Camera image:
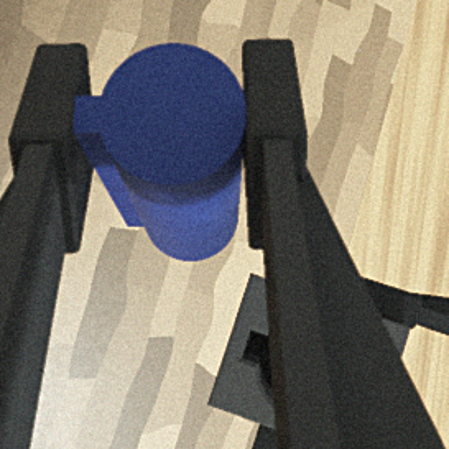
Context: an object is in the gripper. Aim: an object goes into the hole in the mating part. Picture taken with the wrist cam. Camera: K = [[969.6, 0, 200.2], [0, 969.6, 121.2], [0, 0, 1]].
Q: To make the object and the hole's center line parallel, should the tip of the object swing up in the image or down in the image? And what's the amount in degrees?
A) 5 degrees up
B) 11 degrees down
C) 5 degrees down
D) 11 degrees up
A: A
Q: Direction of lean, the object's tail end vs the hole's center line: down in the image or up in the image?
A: Up
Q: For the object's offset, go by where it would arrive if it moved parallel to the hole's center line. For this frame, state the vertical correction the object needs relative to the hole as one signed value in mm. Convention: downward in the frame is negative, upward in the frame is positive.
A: -25 mm
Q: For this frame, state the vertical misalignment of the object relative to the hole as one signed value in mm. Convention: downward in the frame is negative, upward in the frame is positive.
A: +25 mm
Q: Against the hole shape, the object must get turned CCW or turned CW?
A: CW
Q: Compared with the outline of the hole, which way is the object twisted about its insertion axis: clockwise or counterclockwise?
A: It's twisted counterclockwise.
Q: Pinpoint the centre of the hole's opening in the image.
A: [309, 366]
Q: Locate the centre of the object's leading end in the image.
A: [190, 213]
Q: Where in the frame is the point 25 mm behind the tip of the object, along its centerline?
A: [185, 181]
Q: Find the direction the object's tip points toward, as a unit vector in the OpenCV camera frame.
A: [0.02, 0.27, 0.96]
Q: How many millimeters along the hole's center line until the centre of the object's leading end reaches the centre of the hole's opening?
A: Can't tell exactly when looking along the axis: roughly 0 to 13 mm. A look from the side would help.
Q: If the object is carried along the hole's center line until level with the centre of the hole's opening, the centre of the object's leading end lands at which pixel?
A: [192, 215]
